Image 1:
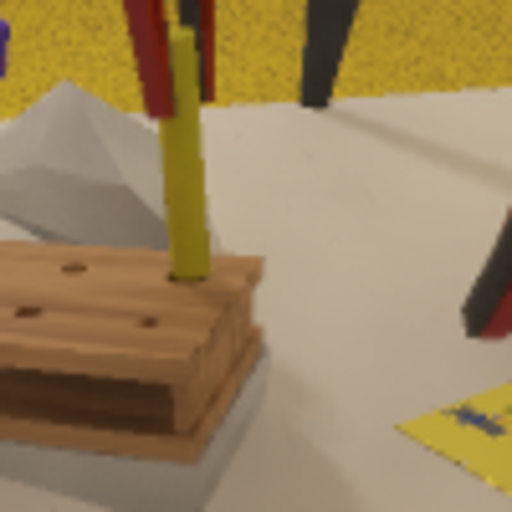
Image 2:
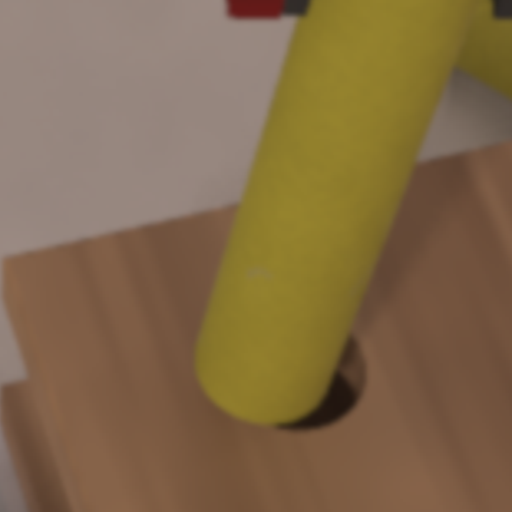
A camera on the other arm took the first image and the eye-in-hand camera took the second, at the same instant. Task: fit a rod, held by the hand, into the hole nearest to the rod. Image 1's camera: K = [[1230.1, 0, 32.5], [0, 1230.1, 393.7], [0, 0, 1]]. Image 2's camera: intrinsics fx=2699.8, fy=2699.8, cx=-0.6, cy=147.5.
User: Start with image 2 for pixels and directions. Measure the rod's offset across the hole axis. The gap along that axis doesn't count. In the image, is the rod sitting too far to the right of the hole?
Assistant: No
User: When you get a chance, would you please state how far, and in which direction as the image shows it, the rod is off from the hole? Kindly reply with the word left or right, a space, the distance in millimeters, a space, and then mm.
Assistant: left 2 mm
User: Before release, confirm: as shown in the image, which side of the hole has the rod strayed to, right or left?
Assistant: Left
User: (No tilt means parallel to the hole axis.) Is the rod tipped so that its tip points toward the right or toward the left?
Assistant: Its tip points toward the left.
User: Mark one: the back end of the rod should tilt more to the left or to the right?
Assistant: left
